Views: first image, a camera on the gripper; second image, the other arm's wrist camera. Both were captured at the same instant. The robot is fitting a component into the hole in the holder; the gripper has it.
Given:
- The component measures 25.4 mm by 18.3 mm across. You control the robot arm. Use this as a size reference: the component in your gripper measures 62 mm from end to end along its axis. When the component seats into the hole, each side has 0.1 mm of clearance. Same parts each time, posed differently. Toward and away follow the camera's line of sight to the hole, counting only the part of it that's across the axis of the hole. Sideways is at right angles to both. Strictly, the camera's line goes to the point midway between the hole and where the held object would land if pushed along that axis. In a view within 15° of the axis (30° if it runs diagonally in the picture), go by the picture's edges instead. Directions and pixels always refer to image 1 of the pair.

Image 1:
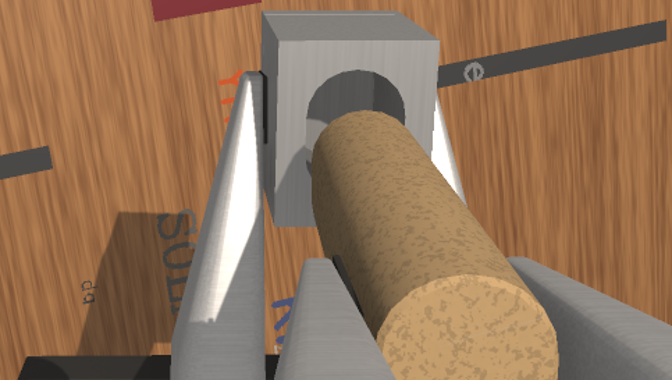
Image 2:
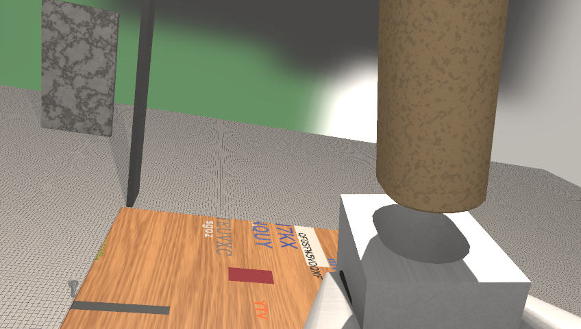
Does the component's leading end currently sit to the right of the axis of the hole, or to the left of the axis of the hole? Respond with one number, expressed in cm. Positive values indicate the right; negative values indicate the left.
-0.27
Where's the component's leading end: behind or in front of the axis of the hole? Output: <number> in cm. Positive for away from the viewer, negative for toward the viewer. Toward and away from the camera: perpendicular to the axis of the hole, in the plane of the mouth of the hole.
0.28
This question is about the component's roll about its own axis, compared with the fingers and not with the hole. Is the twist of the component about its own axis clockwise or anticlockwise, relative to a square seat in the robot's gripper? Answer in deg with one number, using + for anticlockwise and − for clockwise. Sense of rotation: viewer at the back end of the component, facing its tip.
2
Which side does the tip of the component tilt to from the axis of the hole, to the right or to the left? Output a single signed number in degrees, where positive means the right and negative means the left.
2
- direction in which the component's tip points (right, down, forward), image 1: [0.05, -0.19, 0.98]

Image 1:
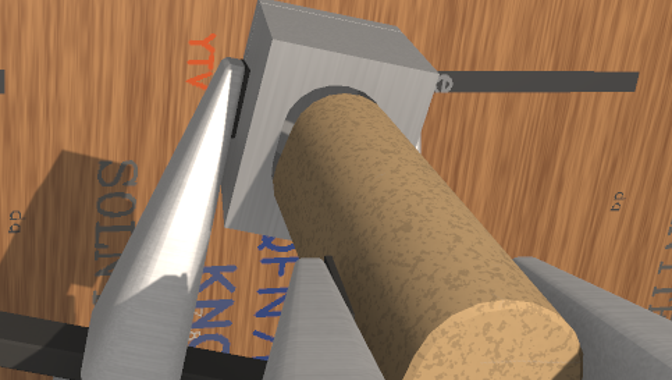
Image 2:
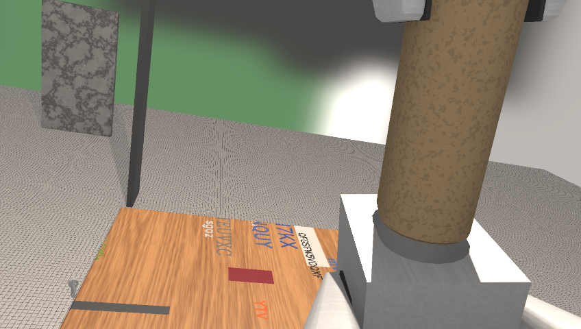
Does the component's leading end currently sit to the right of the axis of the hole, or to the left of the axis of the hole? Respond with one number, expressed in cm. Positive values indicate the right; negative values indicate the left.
0.01
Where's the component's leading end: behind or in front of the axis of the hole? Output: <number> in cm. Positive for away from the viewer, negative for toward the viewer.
-0.01
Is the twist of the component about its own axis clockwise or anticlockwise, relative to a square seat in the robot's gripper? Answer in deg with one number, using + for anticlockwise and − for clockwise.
-20
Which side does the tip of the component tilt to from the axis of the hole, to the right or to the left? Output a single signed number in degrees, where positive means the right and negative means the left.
-4
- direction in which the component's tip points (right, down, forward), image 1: [-0.07, -0.27, 0.96]
